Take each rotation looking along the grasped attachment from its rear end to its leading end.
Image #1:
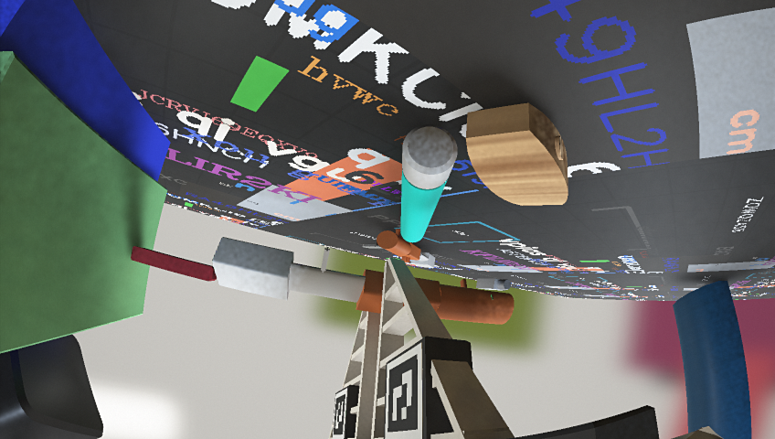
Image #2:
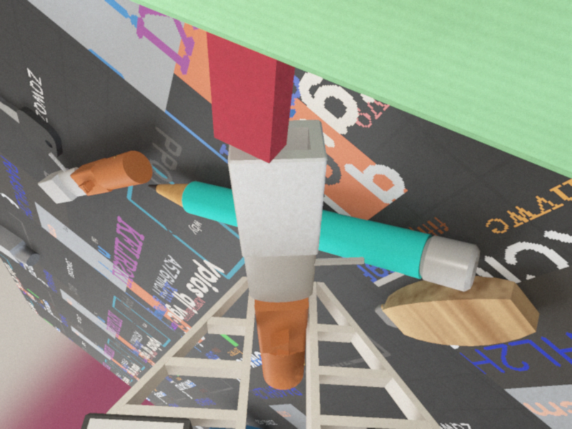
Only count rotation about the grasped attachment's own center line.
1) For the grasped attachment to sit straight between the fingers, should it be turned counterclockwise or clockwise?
Counterclockwise
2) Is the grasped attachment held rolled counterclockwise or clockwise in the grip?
Clockwise
